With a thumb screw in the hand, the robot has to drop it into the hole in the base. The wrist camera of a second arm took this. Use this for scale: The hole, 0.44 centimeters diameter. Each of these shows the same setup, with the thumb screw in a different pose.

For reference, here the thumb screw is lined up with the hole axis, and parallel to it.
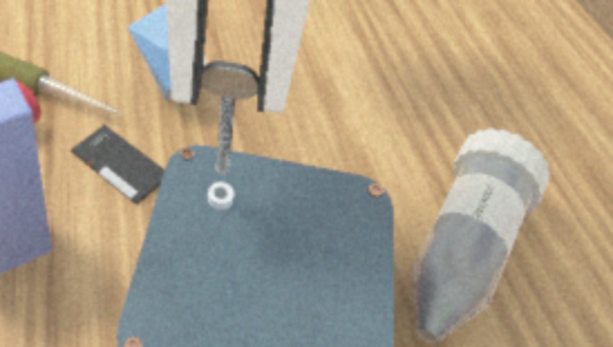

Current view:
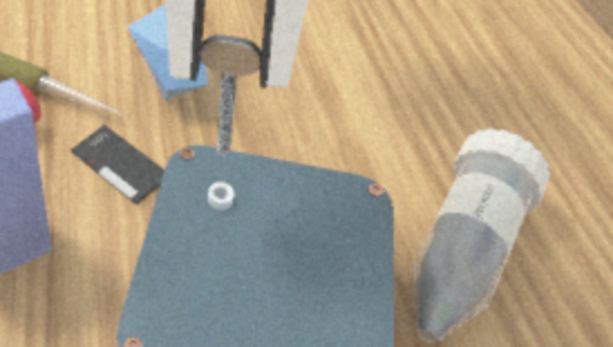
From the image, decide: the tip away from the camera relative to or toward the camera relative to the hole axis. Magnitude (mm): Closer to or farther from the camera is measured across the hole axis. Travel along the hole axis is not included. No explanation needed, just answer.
toward, 3 mm
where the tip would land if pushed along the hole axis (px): [219, 201]

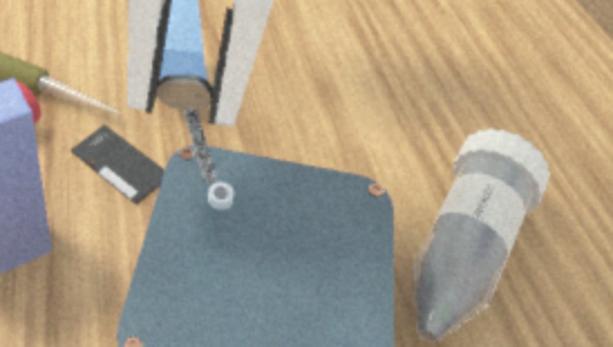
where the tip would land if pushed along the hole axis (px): [210, 191]

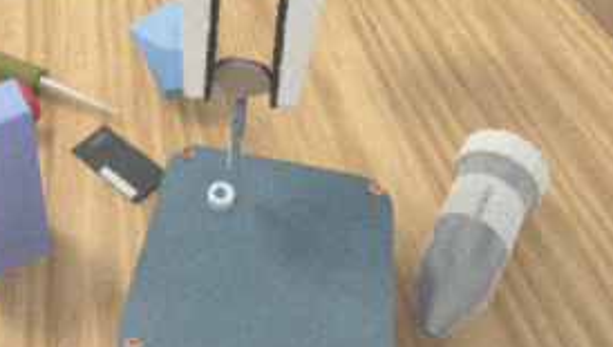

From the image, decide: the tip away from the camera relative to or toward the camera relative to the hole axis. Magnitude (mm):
away, 1 mm
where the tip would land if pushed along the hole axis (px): [231, 191]

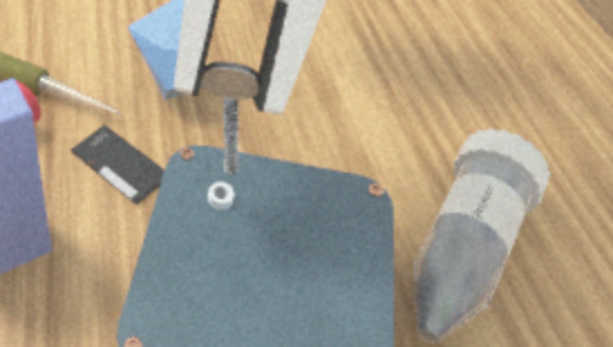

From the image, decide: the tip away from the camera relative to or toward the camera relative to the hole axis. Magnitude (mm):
toward, 1 mm
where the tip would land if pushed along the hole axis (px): [229, 195]

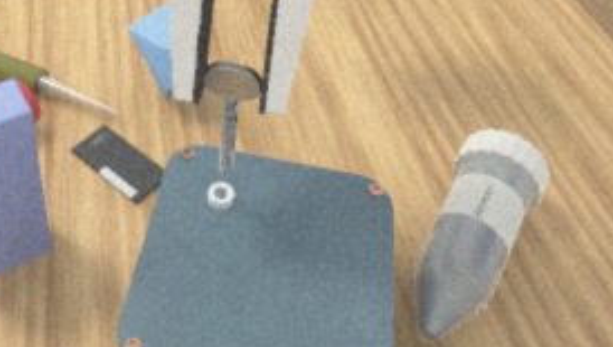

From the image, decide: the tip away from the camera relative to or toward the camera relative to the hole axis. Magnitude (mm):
0 mm
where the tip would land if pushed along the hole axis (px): [224, 193]

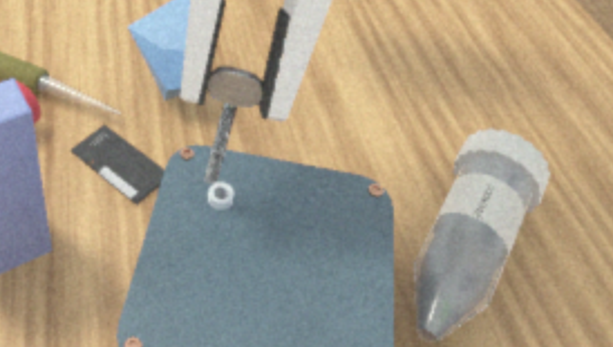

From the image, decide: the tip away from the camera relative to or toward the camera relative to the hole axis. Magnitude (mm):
0 mm
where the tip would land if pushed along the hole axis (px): [209, 191]

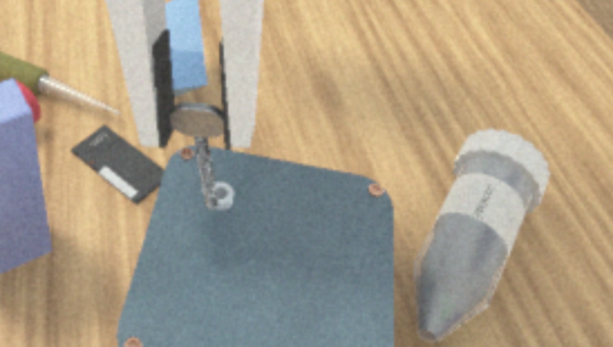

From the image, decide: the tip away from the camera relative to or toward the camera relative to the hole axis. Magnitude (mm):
toward, 6 mm
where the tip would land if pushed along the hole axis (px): [211, 208]
